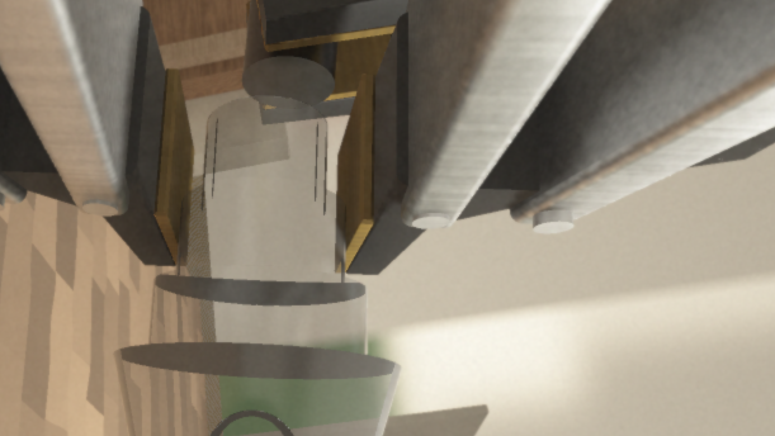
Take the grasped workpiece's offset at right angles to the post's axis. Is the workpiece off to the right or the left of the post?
It's off to the left.
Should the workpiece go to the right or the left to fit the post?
It should go to the right.
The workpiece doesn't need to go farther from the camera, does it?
Yes, it does.
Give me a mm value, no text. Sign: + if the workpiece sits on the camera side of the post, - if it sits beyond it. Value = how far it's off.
3.3
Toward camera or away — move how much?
3.3 mm away from the camera.
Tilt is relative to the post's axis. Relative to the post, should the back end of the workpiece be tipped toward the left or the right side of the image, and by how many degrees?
Toward the left side, 3 degrees
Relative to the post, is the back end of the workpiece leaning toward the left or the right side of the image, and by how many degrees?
Toward the right side, 3 degrees
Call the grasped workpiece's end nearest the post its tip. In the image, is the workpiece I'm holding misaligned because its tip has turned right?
No
